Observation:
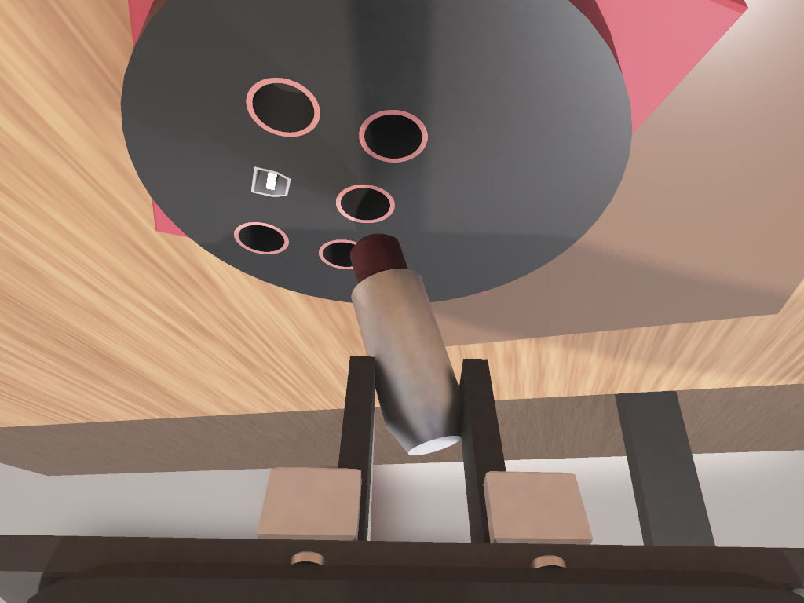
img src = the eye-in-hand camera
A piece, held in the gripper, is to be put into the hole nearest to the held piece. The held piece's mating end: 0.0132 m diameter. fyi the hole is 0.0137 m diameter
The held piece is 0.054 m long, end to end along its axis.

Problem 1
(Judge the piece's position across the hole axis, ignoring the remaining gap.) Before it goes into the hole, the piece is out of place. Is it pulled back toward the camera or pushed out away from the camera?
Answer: Pulled back
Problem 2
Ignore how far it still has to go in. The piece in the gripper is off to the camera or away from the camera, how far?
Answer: To the camera, 1.7 mm.
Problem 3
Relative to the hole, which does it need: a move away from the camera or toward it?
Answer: away
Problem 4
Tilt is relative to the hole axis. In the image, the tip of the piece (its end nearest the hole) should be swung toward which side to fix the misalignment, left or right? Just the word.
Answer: right
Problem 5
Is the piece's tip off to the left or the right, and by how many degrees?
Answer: The left, 16.4°
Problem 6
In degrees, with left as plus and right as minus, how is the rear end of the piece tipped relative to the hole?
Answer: -16.4°
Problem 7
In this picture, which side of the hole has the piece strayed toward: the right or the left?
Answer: It has strayed toward the right.
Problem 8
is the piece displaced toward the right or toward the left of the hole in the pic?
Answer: toward the right
